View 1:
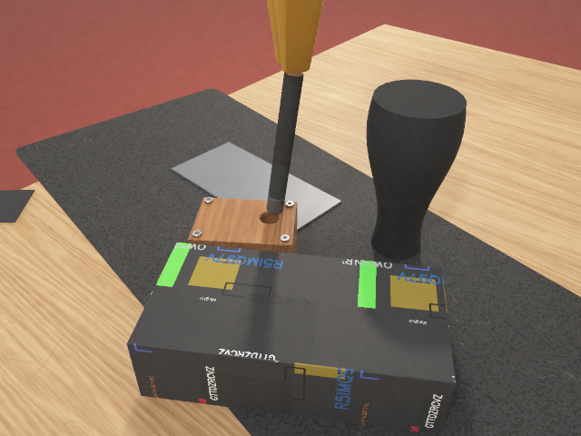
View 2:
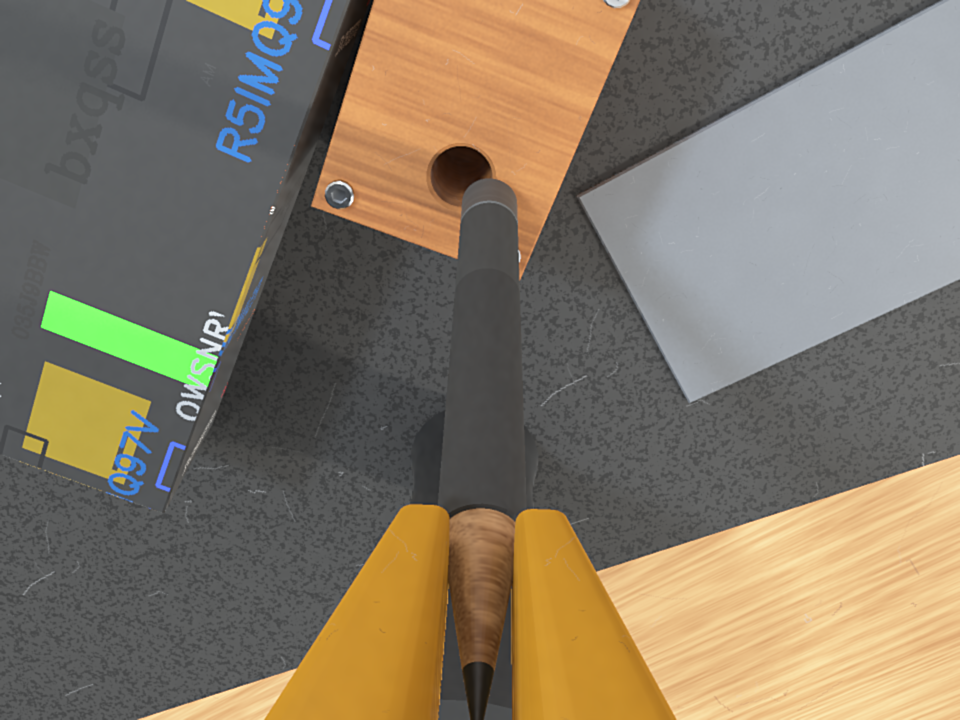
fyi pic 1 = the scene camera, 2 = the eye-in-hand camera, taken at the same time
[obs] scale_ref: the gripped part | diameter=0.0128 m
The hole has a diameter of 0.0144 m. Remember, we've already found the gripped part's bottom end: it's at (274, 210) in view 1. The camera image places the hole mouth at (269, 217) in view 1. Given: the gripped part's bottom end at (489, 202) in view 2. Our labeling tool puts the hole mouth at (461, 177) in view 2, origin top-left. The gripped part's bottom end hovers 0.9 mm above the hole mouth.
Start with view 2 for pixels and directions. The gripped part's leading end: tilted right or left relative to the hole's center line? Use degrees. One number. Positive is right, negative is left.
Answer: -1

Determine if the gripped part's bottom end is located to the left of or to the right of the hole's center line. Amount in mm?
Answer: 7.1 mm right

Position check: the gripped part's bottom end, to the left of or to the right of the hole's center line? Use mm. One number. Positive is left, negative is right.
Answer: -7.1

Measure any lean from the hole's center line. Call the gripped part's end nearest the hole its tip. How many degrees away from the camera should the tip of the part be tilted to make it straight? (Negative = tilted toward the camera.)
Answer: 8°

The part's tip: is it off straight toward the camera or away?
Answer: Toward, by 8°.

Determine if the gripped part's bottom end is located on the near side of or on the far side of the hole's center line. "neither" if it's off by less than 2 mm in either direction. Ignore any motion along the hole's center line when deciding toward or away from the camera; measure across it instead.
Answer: far side

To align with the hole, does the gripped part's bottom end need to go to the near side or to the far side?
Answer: near side
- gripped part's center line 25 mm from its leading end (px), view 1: (278, 182)
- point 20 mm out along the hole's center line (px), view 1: (269, 195)
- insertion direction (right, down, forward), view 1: [0.00, 0.80, 0.60]
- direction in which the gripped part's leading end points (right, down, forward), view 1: [-0.13, 0.82, 0.56]
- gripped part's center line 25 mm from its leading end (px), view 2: (488, 254)
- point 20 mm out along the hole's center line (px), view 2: (457, 204)
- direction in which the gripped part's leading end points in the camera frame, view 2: [0.02, -0.57, 0.82]
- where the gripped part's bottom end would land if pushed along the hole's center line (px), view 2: (489, 201)
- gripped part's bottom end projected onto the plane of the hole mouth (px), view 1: (274, 211)
